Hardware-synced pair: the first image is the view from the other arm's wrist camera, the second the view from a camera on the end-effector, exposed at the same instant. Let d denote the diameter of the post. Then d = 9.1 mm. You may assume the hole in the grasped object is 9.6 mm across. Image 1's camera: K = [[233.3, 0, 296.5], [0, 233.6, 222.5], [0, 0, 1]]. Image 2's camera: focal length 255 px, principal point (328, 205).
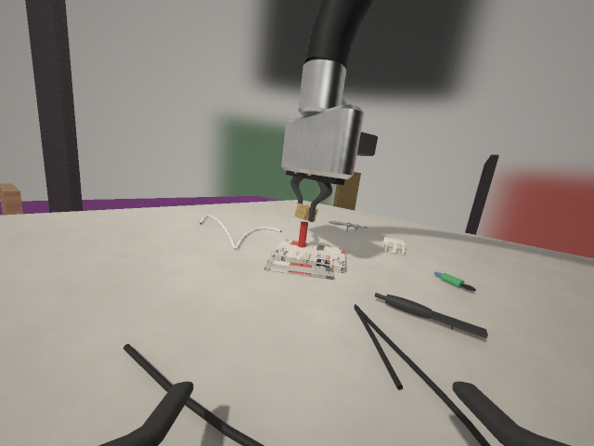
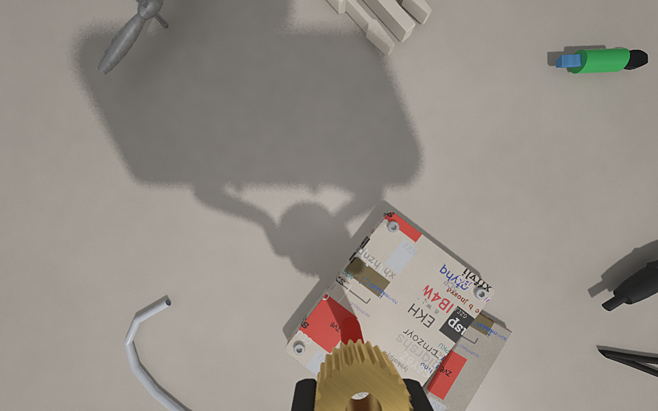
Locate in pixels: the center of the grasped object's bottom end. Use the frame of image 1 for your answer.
(304, 218)

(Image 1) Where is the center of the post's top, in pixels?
(304, 222)

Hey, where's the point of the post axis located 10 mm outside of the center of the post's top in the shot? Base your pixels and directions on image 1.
(305, 214)

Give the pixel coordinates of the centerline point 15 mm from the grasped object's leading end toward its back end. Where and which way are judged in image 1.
(308, 206)

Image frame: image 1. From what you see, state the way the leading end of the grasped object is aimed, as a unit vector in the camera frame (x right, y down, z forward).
[-0.29, 0.95, 0.13]

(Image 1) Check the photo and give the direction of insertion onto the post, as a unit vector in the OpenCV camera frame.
[-0.12, 0.97, 0.22]

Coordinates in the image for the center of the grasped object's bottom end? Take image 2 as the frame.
(357, 382)

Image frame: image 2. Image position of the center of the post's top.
(356, 371)

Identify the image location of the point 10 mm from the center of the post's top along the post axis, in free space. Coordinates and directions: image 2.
(360, 393)

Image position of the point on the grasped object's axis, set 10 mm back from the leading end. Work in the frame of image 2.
(361, 400)

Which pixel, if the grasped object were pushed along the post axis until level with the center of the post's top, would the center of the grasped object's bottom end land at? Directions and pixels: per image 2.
(355, 373)

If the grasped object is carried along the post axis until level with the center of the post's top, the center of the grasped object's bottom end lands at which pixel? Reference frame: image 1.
(304, 222)

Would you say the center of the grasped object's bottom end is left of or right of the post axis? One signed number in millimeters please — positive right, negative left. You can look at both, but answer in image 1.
-1

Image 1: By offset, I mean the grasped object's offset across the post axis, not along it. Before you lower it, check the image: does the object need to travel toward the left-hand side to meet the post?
No

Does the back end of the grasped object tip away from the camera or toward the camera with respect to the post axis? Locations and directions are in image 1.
away

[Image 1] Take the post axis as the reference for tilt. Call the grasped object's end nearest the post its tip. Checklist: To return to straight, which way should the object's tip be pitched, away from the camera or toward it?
The tip should be pitched 5° away from the camera.

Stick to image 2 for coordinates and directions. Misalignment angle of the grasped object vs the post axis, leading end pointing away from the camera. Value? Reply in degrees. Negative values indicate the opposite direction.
11

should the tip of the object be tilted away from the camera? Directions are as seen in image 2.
no
